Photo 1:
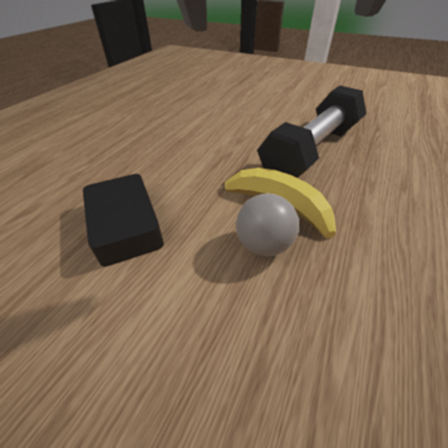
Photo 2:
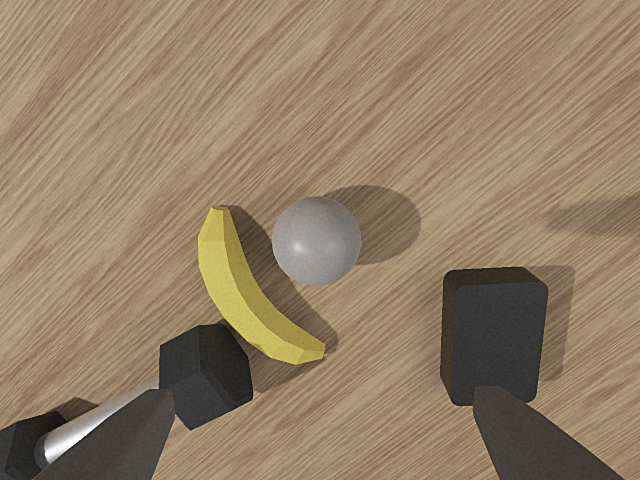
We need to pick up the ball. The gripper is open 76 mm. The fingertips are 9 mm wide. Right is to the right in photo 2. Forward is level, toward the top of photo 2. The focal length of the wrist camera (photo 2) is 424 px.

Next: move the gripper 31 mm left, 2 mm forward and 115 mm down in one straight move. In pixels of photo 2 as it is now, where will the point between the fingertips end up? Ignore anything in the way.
[261, 247]

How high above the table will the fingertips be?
31 mm

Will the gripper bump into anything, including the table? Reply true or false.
true
